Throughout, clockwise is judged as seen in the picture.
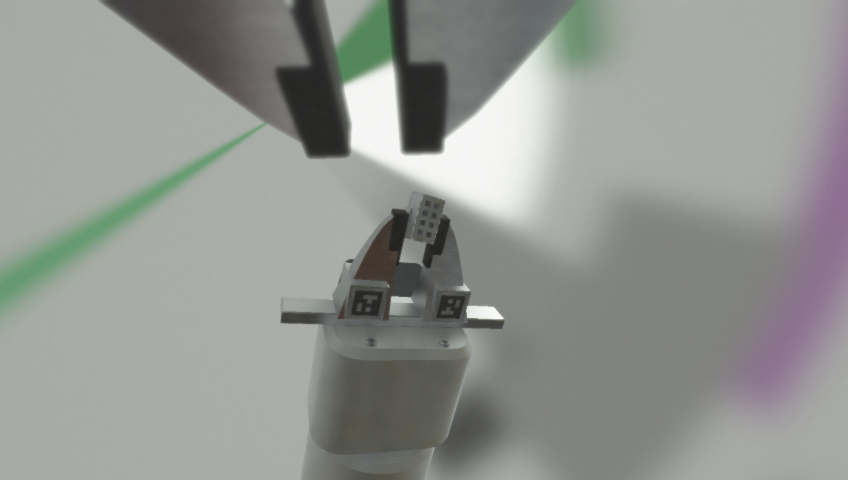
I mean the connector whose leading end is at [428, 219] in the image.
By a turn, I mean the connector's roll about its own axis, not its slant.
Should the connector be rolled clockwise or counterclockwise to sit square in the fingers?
Counterclockwise
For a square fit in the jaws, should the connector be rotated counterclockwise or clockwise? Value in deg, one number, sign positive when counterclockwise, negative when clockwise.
9
